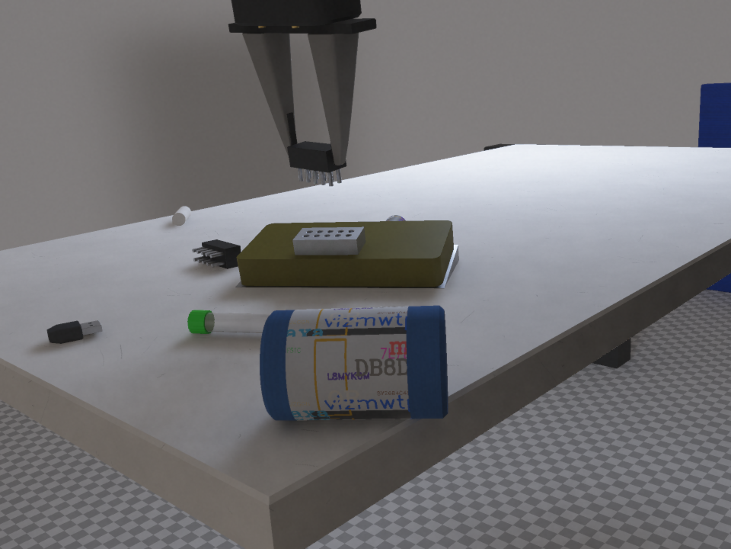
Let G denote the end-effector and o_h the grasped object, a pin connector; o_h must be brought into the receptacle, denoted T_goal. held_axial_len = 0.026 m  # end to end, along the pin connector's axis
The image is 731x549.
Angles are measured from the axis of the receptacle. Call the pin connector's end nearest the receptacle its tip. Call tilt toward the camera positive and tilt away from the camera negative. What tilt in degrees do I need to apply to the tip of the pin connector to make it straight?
-1.9°
